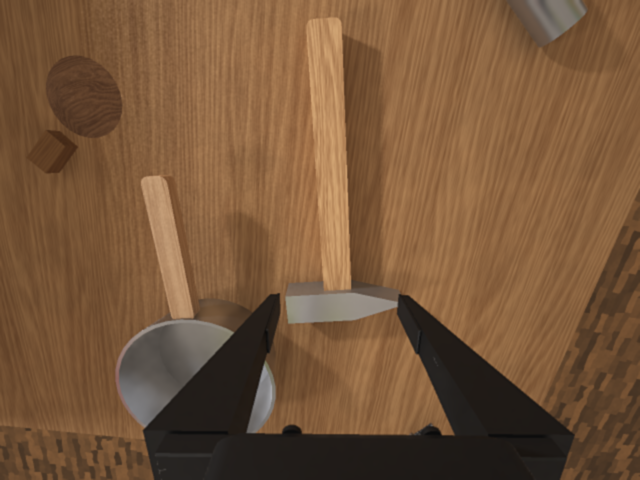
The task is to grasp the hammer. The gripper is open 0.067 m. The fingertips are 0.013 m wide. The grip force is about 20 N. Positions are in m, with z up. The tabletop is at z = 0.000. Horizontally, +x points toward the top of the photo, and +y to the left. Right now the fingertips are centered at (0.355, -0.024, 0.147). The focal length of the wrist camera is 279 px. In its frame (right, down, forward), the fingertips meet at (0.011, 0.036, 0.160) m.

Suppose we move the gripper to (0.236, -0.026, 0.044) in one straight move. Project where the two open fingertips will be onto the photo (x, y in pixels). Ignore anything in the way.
(300, 355) and (364, 356)

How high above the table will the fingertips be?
0.044 m

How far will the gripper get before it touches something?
All the way

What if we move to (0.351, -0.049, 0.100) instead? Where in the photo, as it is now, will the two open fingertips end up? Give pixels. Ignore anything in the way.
(323, 276) and (414, 276)

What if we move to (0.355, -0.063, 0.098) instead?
(342, 269) and (432, 270)

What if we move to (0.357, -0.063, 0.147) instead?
(348, 300) and (466, 301)

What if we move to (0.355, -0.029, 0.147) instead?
(289, 302) and (406, 303)
